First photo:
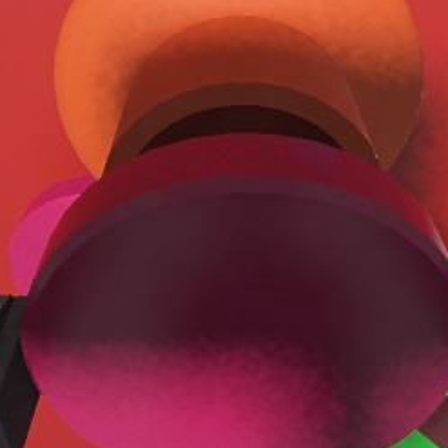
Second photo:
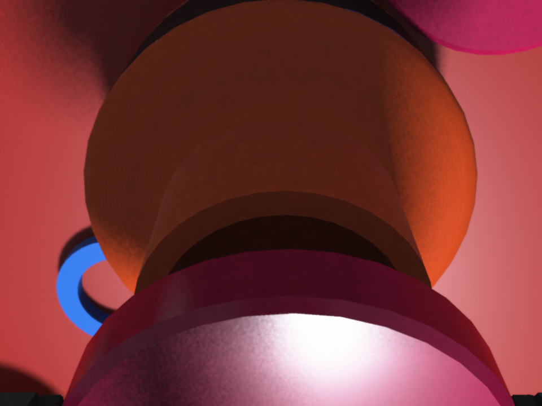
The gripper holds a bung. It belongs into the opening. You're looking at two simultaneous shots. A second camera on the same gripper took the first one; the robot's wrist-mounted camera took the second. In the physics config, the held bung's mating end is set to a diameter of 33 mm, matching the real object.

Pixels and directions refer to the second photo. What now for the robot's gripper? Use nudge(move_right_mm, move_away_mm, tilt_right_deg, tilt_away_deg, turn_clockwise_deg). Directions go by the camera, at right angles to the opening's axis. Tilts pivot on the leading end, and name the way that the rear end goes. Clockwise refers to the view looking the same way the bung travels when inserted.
nudge(-0.1, 0.0, 0, 0, 0)
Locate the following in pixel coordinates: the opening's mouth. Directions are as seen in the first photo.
(241, 208)
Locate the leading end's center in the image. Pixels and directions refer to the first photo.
(241, 216)
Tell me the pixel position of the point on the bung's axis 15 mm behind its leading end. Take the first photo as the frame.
(244, 300)
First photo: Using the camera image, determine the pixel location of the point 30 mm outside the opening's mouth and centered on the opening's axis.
(247, 409)
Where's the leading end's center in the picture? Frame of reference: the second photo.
(283, 331)
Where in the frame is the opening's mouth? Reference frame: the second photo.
(283, 323)
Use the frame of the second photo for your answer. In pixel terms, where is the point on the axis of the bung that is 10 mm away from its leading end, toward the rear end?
(285, 388)
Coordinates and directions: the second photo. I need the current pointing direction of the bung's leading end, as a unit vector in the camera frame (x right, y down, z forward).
[0.00, -0.49, 0.87]
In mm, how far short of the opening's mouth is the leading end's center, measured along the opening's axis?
2 mm
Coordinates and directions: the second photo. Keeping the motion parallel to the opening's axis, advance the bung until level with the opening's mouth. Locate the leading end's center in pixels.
(283, 323)
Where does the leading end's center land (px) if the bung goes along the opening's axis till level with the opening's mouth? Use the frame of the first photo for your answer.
(241, 208)
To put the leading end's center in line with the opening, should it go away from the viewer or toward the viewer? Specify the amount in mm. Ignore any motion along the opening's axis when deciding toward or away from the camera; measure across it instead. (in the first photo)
0 mm
